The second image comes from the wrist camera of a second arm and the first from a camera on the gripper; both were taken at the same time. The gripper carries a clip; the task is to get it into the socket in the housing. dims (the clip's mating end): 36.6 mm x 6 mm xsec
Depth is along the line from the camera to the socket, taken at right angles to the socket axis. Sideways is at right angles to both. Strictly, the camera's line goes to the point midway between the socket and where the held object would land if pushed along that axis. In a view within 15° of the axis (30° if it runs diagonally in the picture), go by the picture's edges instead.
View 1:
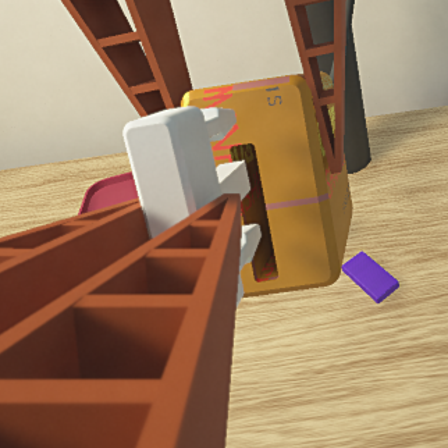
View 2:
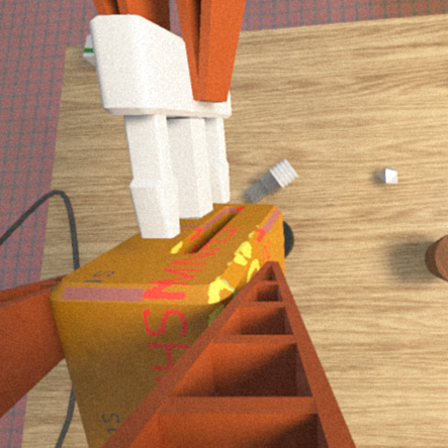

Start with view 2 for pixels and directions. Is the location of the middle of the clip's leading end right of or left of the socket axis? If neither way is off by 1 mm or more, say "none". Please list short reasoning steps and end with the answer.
Leading end at (194, 215), socket at (214, 225)
Gap along the axis ≈ 6.6 mm
Pushed straight in, it lands at (197, 241)
Its miss has a component of 18.3 px left
Scale that way ≈ 4.23 px/mm
Offset = 18.3 / 4.23 = 4.3 mm
=> left
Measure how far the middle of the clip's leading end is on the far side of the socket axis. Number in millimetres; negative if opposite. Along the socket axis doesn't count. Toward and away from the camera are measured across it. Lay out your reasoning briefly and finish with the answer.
View 2: leading end at (194, 215), socket at (214, 225)
View 1: leading end at (236, 176), socket at (254, 214)
Let g be the gap along the axis, d the offset away from view 2's camera, and s the offset to the right in view 2
s ≈ -4.3 mm
In view 2 it looks 2.8 mm out along the axis: 0.95 g + 0.31 d + 0.01 s = 2.8
In view 1 it looks -9.4 mm across the axis (right is positive): 0.96 d - 0.28 s = -9.4
Solving: g = 6.6 mm, d = -11.0 mm
=> -11.0
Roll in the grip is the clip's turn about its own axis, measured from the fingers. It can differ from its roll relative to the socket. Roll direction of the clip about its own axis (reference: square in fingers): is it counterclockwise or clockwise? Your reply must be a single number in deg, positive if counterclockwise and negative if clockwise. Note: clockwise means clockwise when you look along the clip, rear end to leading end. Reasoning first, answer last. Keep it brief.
Across its leading end, its midline runs from (181, 215) to (207, 215)
Square in the fingers, that would run from (182, 214) to (205, 215)
So it's rolled about 10° counterclockwise
=> 10
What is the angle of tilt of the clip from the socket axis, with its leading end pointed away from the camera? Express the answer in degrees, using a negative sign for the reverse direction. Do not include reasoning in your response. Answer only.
-3
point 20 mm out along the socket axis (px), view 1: (229, 242)
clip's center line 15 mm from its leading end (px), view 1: (215, 196)
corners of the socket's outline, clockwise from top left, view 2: (166, 253), (225, 205), (246, 205), (196, 253)
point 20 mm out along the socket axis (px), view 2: (206, 150)
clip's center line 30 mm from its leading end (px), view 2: (179, 76)
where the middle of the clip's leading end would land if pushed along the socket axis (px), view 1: (244, 170)
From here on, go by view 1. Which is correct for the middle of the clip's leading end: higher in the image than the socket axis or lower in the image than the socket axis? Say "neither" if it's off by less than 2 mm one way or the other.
higher
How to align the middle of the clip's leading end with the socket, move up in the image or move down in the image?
down
